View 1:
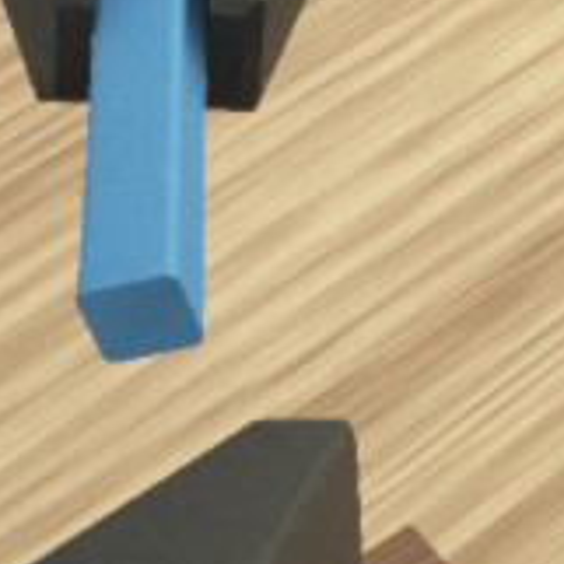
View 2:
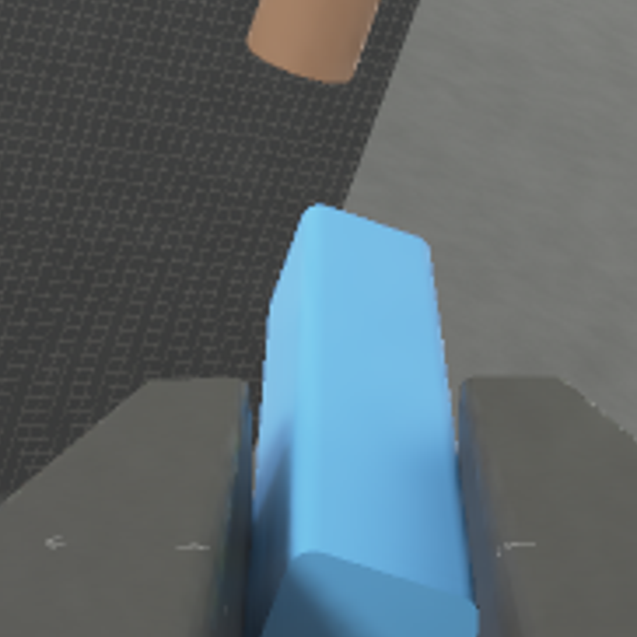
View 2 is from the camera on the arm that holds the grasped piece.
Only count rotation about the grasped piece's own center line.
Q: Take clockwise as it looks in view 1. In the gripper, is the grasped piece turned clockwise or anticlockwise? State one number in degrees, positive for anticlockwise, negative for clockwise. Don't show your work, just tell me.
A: 20
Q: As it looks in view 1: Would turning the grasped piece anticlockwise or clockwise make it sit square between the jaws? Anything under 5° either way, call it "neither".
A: clockwise
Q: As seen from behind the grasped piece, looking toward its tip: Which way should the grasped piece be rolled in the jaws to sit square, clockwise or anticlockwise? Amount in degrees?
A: anticlockwise, 20°
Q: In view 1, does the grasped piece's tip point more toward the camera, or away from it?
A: toward
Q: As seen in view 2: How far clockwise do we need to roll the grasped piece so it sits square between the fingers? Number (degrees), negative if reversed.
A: -20
